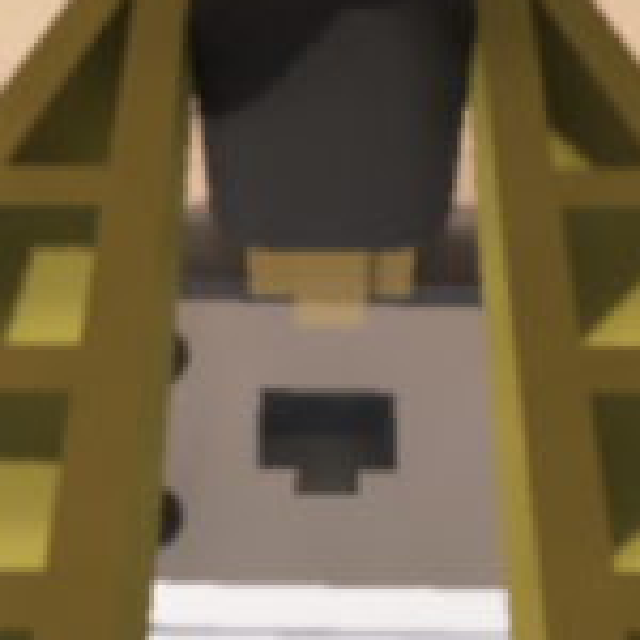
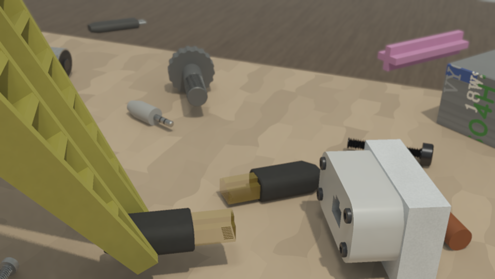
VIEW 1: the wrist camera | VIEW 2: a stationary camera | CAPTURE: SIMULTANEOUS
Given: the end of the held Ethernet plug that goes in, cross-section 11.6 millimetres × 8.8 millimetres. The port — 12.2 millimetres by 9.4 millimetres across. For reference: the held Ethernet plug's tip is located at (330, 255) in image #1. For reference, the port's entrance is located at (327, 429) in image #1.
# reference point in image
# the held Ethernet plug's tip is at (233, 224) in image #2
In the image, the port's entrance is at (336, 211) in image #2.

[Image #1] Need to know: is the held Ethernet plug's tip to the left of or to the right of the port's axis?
Left
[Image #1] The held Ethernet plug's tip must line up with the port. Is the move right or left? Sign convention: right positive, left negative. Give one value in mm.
2.9
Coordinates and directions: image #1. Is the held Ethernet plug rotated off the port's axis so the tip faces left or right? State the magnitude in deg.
4 degrees right
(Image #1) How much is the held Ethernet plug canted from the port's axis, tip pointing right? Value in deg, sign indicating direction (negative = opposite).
4
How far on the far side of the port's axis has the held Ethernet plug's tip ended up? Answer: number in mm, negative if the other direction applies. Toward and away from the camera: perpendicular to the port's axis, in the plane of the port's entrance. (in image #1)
1.7
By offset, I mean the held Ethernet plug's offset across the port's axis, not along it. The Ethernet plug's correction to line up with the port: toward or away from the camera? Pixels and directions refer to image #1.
Toward
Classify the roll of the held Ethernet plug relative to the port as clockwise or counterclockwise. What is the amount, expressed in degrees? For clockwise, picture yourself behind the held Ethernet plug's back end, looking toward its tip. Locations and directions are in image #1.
0 degrees
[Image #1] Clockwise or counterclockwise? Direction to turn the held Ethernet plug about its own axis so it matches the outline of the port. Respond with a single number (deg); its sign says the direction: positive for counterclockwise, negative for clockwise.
0
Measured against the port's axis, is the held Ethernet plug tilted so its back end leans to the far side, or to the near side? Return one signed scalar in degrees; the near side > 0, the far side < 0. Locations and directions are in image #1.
-1
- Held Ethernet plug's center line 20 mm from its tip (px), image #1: (331, 144)
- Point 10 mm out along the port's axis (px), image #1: (335, 397)
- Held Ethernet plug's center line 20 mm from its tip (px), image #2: (178, 230)
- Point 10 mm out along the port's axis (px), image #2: (310, 212)
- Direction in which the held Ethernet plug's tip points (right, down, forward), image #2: [0.98, -0.08, 0.17]
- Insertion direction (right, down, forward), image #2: [0.99, -0.03, 0.12]
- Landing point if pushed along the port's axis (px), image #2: (337, 220)
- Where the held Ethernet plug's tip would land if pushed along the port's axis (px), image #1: (299, 404)
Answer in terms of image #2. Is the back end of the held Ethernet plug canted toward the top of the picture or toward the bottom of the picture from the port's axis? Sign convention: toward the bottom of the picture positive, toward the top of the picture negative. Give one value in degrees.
3
